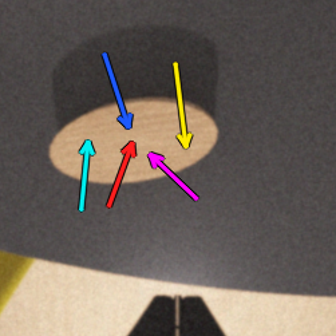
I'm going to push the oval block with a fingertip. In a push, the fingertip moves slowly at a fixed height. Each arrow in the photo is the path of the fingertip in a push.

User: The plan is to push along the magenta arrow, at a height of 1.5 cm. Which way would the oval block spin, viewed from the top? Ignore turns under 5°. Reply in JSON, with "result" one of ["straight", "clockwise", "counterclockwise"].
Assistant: {"result": "straight"}
